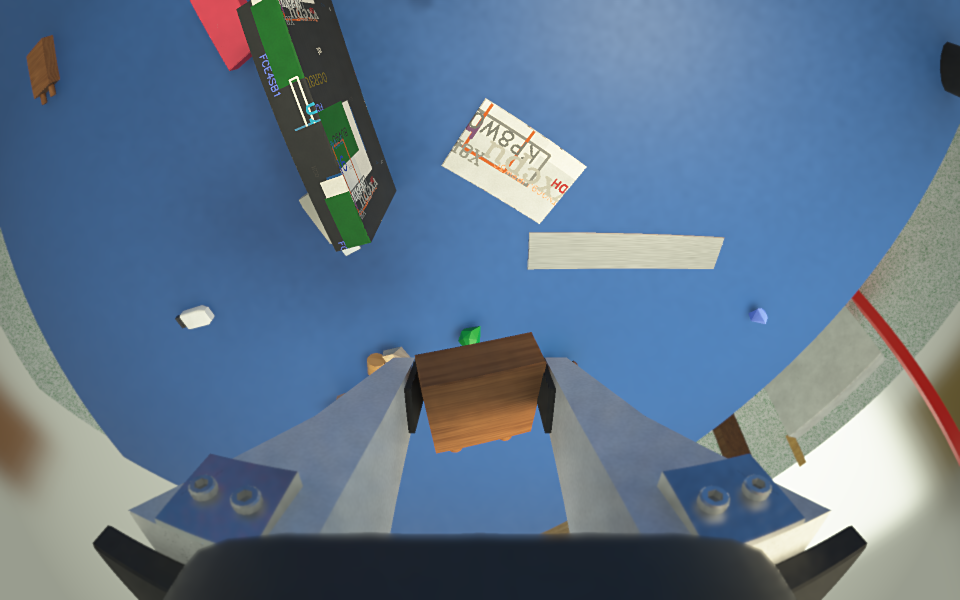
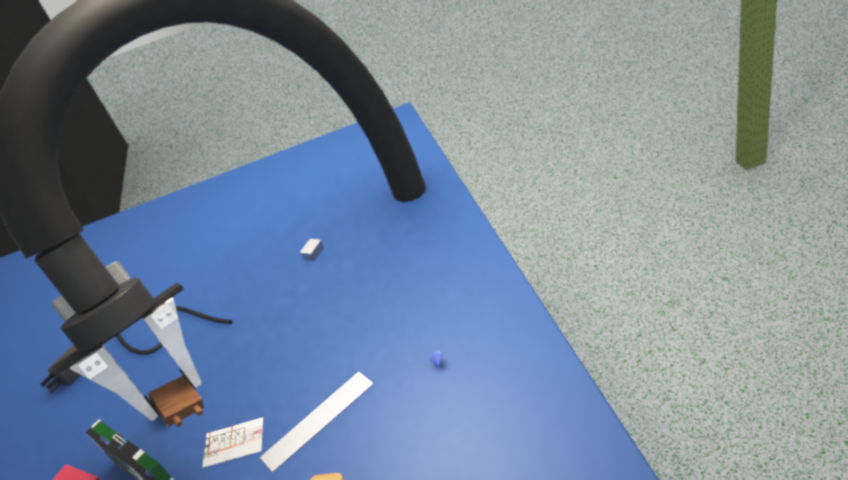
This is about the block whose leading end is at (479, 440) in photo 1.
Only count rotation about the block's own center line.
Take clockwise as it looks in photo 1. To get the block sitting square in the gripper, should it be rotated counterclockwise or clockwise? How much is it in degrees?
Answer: 15° clockwise

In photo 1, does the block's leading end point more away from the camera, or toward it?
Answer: Away

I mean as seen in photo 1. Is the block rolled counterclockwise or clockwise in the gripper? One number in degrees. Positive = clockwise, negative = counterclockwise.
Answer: -15

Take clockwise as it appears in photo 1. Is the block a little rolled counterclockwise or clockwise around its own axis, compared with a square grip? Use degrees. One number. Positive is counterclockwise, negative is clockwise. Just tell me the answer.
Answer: 15
